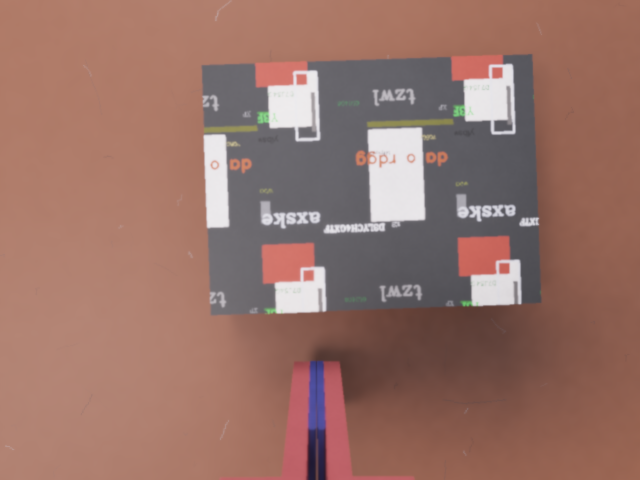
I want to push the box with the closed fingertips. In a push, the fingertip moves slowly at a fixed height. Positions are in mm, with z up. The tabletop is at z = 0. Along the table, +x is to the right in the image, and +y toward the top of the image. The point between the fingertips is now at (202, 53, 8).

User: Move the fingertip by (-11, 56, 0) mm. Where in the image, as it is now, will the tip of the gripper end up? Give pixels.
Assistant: (283, 216)

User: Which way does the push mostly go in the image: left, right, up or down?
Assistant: up

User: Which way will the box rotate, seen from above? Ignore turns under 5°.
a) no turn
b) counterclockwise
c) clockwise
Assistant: c
